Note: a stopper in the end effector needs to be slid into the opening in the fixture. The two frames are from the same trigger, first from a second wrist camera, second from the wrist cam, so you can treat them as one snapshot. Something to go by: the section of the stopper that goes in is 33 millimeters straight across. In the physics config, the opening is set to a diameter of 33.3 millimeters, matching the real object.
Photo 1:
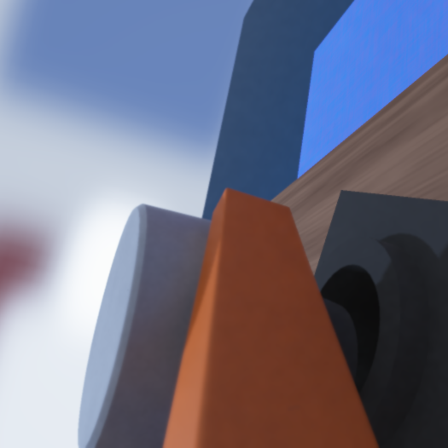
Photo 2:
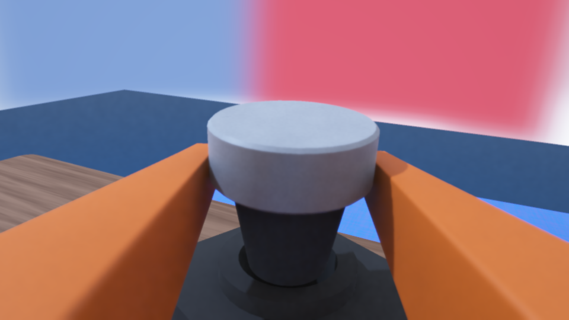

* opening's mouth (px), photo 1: [336, 337]
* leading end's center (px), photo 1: [325, 362]
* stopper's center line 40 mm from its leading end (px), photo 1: [138, 328]
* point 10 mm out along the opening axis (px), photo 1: [295, 327]
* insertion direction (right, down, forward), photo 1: [0.92, 0.28, 0.26]
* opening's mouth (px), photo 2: [288, 256]
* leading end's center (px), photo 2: [287, 259]
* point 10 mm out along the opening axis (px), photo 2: [289, 230]
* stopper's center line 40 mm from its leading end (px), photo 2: [292, 140]
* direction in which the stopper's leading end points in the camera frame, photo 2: [-0.03, 0.93, 0.38]
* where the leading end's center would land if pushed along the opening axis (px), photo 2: [287, 267]
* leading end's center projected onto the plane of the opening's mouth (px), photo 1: [338, 365]
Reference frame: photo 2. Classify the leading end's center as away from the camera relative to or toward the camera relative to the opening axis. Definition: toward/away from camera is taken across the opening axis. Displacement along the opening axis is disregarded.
toward
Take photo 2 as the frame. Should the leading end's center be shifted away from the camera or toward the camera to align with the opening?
away
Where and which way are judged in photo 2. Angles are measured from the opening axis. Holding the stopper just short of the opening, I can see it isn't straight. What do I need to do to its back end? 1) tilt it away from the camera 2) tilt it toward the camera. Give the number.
1
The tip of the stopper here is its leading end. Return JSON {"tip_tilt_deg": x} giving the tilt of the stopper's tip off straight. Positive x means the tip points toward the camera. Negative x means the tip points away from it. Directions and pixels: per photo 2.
{"tip_tilt_deg": -3.1}
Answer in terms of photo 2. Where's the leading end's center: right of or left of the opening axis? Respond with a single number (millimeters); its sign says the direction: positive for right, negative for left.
0
